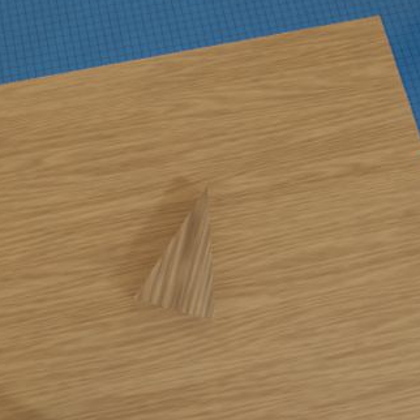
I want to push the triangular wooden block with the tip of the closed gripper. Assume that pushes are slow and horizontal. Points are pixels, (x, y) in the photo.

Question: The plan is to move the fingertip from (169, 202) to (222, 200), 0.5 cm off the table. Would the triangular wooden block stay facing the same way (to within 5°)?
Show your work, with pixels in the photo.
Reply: In the photo, it goes mostly right.
The center of mass is at (184, 268).
The push's line passes above the center of mass.
Pushing right, above the center of mass, turns it clockwise.
Answer: No
